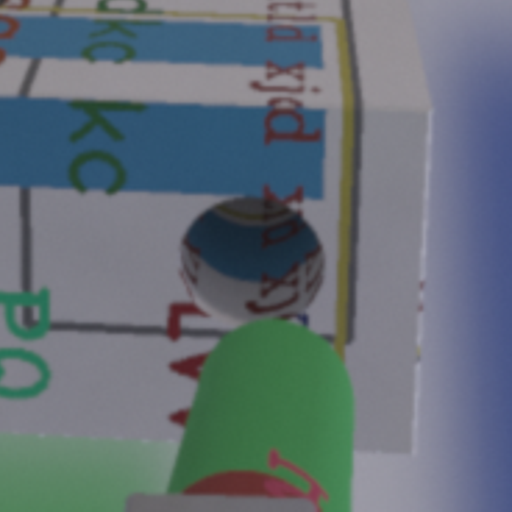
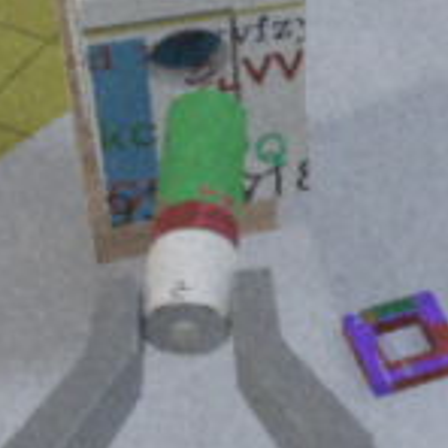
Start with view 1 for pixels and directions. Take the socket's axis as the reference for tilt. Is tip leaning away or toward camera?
away

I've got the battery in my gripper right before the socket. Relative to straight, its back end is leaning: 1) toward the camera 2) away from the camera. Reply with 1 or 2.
1

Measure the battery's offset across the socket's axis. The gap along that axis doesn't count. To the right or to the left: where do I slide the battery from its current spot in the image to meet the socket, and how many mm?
To the left, 3.9 mm

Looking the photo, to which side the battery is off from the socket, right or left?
Right

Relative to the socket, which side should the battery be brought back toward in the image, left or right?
Left

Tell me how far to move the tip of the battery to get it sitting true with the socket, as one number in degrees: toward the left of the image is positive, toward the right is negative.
4°

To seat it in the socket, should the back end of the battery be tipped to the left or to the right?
right

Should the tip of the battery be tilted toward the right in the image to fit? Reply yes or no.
no
